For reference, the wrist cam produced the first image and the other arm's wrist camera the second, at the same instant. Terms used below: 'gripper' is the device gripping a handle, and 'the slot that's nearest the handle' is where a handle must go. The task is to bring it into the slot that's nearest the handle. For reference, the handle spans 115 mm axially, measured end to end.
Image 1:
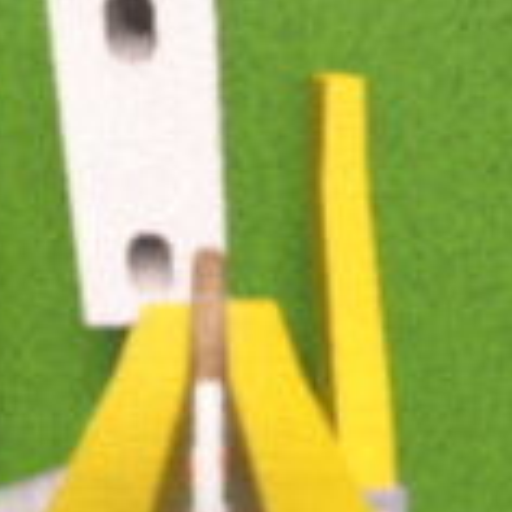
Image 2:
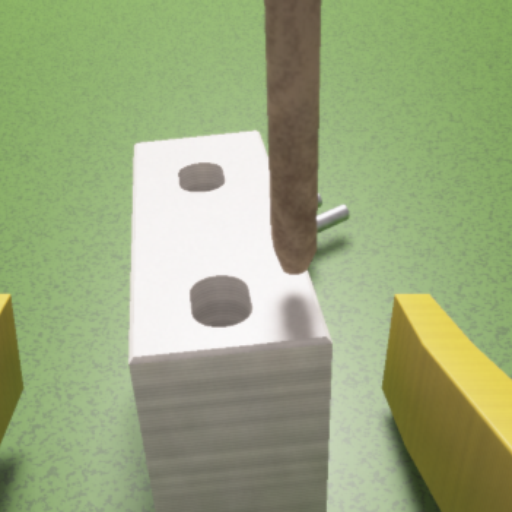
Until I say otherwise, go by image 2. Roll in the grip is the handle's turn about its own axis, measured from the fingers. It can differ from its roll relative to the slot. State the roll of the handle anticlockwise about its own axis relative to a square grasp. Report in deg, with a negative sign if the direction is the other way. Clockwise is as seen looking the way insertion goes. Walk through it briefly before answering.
Across its leading end, its midline runs from [280, 264] to [305, 262]
Square in the fingers, that would run from [280, 264] to [305, 262]
So it's rolled about 0°
Answer: 0

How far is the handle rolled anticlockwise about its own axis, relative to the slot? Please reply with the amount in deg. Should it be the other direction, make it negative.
-3

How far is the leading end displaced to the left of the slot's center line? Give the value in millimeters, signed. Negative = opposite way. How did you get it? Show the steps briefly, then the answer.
Leading end at [293, 263], slot at [220, 300]
Gap along the axis ≈ 4.4 mm
Pushed straight in, it lands at [293, 287]
Its miss has a component of 73.5 px to the right
Scale that way ≈ 6.5 px/mm
Offset = 73.5 / 6.5 = 11.3 mm
Answer: -11.3

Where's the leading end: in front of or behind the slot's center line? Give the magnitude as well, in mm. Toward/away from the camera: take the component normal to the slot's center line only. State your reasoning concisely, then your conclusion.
Image 2: leading end at [293, 263], slot at [220, 300]
Image 1: leading end at [208, 265], slot at [150, 266]
Let g be the gap along the axis, d the offset away from image 2's camera, and s the offset to the right in image 2
s ≈ 11.3 mm
In image 2 it looks 4.7 mm out along the axis: 0.83 g + 0.55 d - 0.03 s = 4.7
In image 1 it looks -1.7 mm out along the axis: 0.37 g - 0.92 d - 0.09 s = -1.7
Solving: g = 4.4 mm, d = 2.5 mm
Answer: Behind, 2.5 mm

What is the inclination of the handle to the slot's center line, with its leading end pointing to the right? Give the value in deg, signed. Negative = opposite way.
0

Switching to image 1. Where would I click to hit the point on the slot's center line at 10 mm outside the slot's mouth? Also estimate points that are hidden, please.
[147, 286]

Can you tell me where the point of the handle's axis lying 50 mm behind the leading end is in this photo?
[208, 391]

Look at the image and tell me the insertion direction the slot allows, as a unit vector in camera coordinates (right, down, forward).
[0.00, -0.47, 0.88]

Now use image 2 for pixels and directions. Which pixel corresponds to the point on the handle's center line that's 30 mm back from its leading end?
[292, 57]

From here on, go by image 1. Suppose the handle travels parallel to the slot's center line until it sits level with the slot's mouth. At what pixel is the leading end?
[208, 257]
